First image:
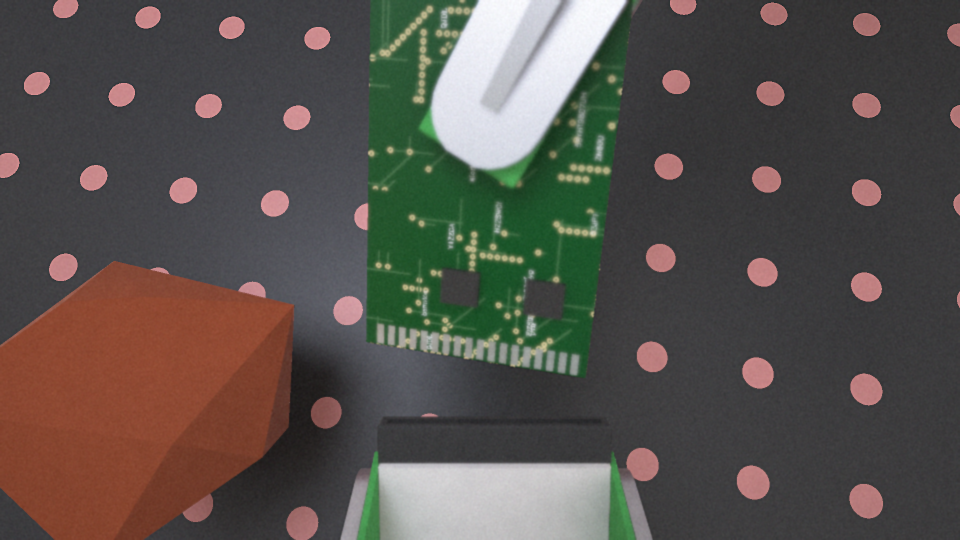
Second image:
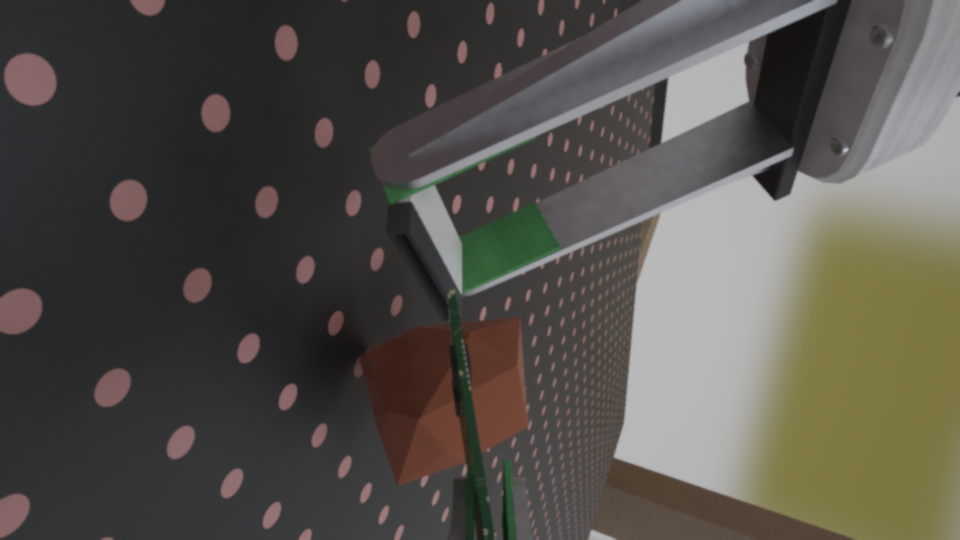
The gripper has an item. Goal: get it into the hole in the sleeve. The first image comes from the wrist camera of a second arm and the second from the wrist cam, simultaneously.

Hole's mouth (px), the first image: [494, 421]
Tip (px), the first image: [472, 358]
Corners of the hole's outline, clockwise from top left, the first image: [387, 418], [600, 418], [603, 423], [386, 423]
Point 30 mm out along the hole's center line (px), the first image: [494, 258]
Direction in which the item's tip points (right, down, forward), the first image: [-0.06, 0.95, 0.29]
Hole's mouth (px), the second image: [428, 281]
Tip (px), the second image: [454, 338]
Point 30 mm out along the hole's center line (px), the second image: [423, 407]
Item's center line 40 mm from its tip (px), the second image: [482, 523]
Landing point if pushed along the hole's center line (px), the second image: [454, 286]
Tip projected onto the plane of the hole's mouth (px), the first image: [472, 432]
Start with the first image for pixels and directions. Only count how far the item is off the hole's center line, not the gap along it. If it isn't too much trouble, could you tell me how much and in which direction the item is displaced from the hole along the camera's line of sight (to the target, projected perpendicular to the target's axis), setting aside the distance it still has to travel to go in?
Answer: 5.3 mm toward the camera
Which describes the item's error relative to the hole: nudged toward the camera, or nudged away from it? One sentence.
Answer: It's nudged toward the camera.
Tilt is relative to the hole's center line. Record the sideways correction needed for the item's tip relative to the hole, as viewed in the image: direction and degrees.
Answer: Right, 3.8°
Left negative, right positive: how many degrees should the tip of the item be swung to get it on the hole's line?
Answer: 3.8°
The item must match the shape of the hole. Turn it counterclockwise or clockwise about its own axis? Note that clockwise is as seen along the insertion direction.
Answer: Counterclockwise
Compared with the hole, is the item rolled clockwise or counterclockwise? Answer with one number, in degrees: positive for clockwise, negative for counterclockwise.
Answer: 13.3
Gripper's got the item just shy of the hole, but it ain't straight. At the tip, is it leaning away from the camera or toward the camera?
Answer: Away
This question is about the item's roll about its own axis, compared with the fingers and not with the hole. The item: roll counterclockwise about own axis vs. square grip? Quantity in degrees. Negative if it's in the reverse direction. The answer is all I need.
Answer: 0.4
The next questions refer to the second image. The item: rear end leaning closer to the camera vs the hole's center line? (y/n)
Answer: Yes
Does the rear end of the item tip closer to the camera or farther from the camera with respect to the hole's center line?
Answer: Closer
